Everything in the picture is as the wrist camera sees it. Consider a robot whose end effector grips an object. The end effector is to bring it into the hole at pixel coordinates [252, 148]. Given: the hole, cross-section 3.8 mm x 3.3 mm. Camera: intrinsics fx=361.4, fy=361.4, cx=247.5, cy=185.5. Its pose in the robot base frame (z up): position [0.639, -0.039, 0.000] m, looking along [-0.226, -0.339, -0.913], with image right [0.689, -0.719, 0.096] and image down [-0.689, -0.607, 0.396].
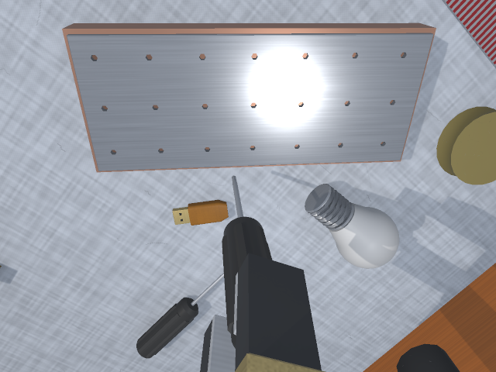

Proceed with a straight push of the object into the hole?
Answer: Not yet. Tilt the object's rear end 8° away from the viewer, pivoting on its tip. Twist it 22° anticlockwise, as seen from its rear end. Move the object 15 mm to the right and 13 mm toward the viewer. Then slide it straight in.
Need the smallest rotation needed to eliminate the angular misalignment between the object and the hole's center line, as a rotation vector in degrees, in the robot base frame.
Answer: [5, -6, 0]
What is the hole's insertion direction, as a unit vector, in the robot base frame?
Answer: [0.11, 0.10, -0.99]
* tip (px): (233, 177)
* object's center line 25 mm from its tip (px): (236, 193)
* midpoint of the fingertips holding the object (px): (250, 302)
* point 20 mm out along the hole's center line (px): (256, 162)
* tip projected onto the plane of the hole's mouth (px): (232, 168)
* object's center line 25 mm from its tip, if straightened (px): (236, 199)
